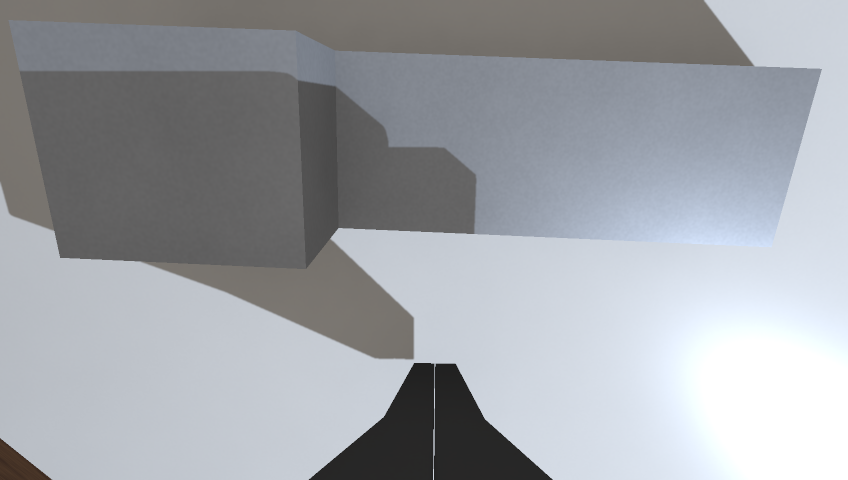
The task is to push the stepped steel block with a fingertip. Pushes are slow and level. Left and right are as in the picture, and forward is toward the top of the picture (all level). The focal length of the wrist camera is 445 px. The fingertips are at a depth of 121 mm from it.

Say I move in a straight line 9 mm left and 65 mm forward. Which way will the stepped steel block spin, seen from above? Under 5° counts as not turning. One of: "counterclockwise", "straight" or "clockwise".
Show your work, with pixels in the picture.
The push goes from (434, 383) to (395, 139).
In the picture, it goes mostly up.
The center of mass is at (393, 145).
The push's line passes through the center of mass.
Pushing up, through the center of mass, slides it with almost no turn.
Answer: straight

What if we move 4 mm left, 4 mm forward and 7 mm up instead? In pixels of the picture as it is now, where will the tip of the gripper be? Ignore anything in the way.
(417, 387)
